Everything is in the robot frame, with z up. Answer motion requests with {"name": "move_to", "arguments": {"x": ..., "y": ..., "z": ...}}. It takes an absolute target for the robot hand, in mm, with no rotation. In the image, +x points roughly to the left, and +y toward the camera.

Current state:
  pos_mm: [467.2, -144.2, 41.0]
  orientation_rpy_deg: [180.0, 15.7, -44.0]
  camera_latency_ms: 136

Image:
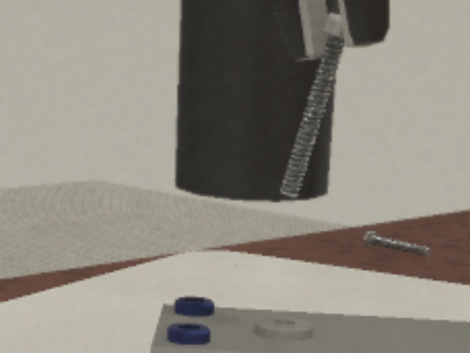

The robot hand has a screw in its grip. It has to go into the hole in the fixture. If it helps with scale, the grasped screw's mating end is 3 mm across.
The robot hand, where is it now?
[467.2, -144.2, 41.0]
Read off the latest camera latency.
136 ms
